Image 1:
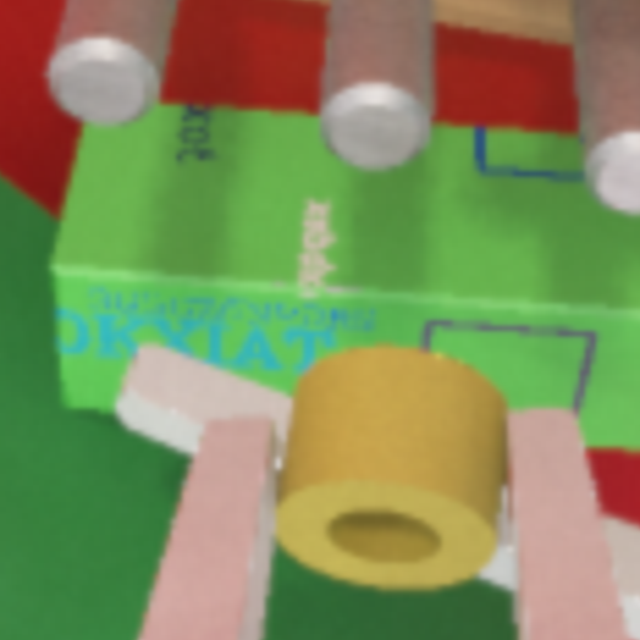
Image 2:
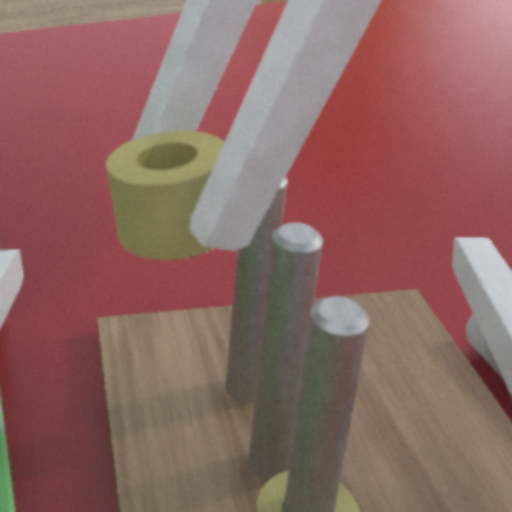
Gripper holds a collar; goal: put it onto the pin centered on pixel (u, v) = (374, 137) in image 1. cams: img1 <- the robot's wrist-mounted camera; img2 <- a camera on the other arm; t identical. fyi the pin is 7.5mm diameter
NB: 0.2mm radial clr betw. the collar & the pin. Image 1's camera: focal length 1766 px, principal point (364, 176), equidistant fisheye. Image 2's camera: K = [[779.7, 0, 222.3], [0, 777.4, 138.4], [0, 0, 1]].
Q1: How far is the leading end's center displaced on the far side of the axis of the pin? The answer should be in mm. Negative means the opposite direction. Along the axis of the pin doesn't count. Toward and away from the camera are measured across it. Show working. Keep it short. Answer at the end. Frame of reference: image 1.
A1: Image 1: leading end at (402, 404), pin at (374, 137)
Image 2: leading end at (177, 228), pin at (298, 232)
Let g be the gap along the axis, d the offset away from image 1's camera, and s the offset to the right in image 1
s ≈ 2.7 mm
In image 1 it looks 18.9 mm out along the axis: 0.66 g + 0.75 d - 0.01 s = 18.9
In image 2 it looks -1.6 mm out along the axis: 0.85 g - 0.27 d - 0.46 s = -1.6
Solving: g = 5.9 mm, d = 20.0 mm
Answer: 20.0

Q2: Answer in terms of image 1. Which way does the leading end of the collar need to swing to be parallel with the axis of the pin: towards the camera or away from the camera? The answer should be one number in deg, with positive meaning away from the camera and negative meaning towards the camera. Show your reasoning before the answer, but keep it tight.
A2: Leading end at (402, 404)
10 mm back along its center line: (385, 527)
If it were straight, that would be at (398, 517)
The difference has a component of 11.9 px away from the camera
At about 8.61 px/mm, that's 11.9 / 8.61 = 1.4 mm
Its tail end leans asin(1.4 / 10) = 8° that way, so its leading end points towards the camera
Answer: 8

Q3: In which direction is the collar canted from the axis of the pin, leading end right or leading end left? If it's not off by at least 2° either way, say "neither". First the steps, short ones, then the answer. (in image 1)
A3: Leading end at (402, 404)
10 mm back along its center line: (385, 527)
If it were straight, that would be at (398, 517)
The difference has a component of 12.1 px left
At about 14.73 px/mm, that's 12.1 / 14.73 = 0.8 mm
Its tail end leans asin(0.8 / 10) = 5° that way, so its leading end points right
Answer: Right

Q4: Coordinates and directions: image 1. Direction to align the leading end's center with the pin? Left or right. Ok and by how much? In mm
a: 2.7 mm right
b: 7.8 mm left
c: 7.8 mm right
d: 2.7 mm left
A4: d
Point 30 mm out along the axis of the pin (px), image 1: (353, 506)
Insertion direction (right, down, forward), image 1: [0.04, -0.68, 0.73]
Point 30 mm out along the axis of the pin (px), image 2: (322, 39)
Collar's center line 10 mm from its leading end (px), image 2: (167, 161)
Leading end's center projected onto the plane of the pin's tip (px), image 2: (175, 266)
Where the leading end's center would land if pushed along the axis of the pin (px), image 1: (404, 342)
